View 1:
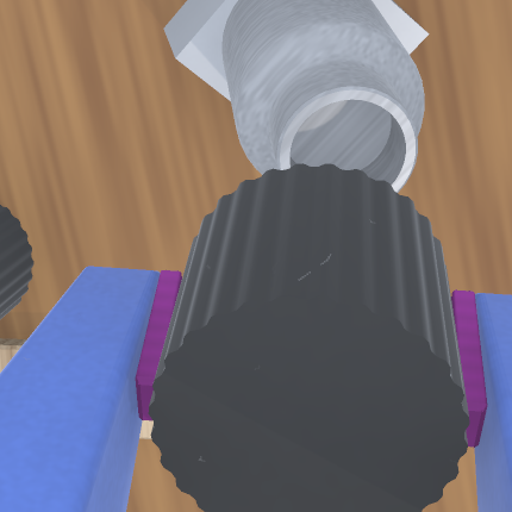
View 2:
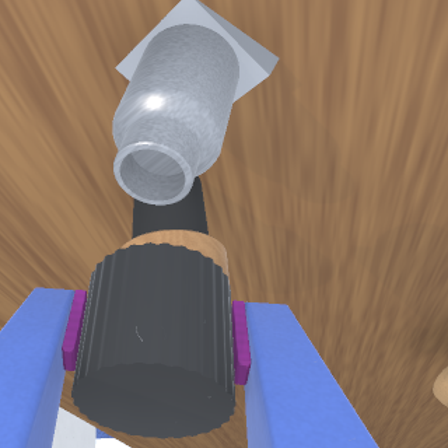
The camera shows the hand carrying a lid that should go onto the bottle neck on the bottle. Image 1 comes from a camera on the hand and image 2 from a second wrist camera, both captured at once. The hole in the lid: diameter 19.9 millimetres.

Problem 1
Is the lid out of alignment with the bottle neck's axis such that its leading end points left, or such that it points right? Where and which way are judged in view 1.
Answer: right
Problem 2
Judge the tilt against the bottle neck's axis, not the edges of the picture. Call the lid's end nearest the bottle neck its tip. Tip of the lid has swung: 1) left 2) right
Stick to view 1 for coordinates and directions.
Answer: 2
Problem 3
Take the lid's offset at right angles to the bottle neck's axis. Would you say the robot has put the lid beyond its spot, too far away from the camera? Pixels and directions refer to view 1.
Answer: No
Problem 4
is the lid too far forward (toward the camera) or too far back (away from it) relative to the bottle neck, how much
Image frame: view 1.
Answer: too far forward, 3 mm
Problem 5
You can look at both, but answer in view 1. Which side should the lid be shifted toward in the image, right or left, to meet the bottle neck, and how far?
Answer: Right, 8 mm
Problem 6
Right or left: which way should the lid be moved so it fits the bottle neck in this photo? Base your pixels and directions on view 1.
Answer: right
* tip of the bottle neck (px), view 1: [348, 154]
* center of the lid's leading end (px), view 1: [315, 279]
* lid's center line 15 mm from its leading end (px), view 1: [309, 370]
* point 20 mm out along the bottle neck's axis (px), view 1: [379, 230]
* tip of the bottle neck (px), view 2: [152, 176]
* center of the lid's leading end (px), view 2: [159, 289]
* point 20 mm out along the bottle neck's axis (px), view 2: [128, 242]
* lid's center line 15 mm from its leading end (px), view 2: [154, 361]
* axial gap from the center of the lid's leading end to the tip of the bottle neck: 30 mm
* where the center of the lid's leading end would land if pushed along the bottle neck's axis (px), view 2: [190, 182]
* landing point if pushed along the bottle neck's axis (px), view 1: [281, 155]
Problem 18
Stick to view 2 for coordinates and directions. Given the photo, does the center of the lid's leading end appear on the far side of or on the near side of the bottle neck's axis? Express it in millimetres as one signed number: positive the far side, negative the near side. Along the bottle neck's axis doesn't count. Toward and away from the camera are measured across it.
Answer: -2
